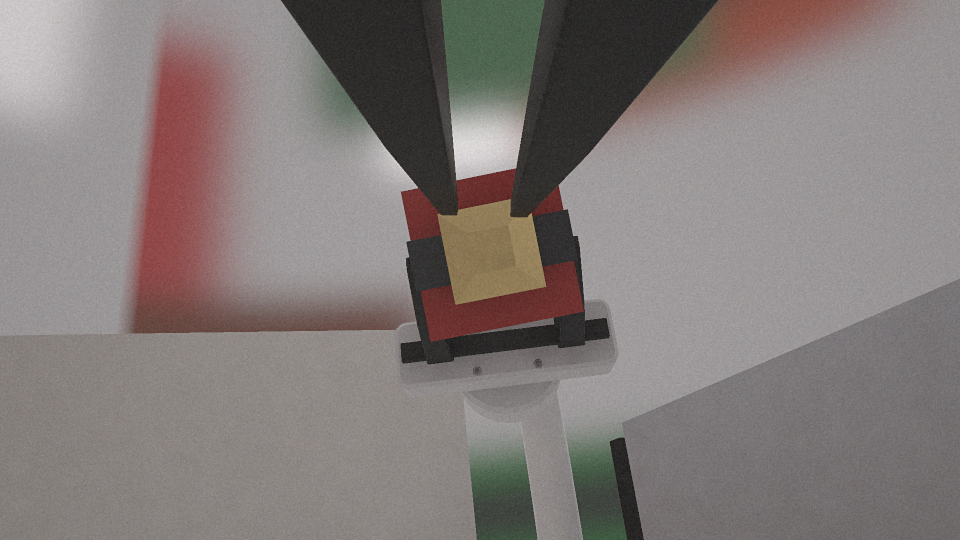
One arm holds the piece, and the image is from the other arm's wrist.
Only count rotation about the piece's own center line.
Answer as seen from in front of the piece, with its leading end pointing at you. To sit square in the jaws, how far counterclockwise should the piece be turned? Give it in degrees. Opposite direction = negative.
-4
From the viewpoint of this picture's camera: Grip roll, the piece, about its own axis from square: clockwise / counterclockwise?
Counterclockwise
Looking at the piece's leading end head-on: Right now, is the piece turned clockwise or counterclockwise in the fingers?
Counterclockwise
